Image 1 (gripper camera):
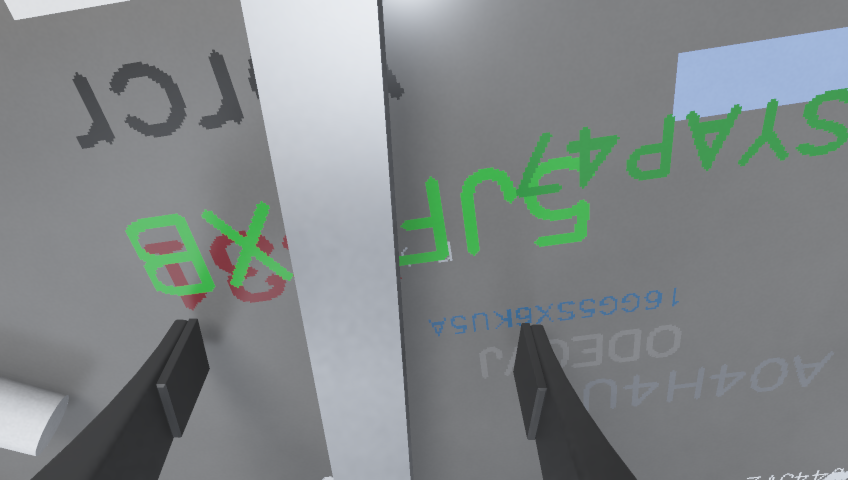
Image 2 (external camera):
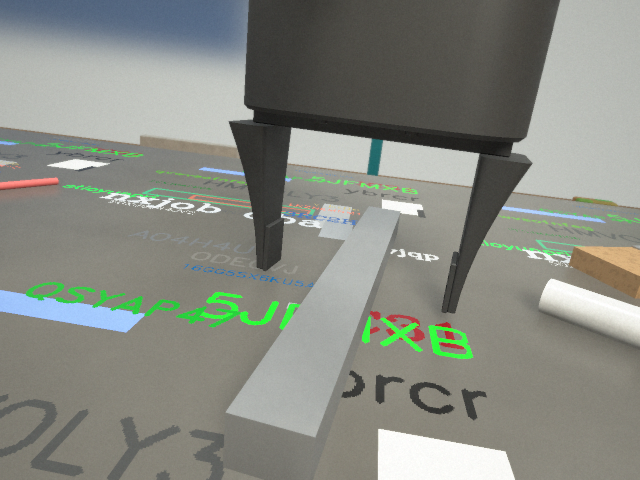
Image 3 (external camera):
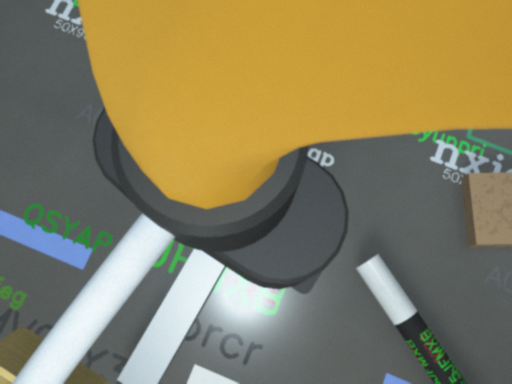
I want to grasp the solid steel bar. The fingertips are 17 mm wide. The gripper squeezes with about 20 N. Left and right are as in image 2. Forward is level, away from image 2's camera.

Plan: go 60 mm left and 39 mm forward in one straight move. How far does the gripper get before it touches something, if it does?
About 30 mm
